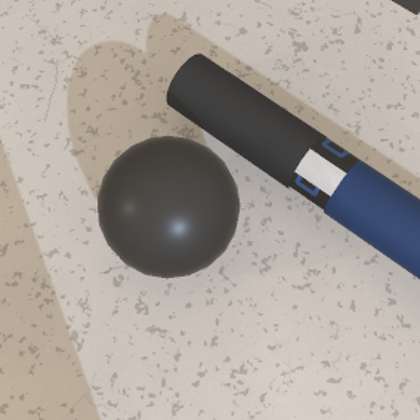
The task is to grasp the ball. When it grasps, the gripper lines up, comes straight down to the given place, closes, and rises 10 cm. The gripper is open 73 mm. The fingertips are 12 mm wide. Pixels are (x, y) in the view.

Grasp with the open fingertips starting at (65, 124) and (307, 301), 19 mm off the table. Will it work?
Yes.
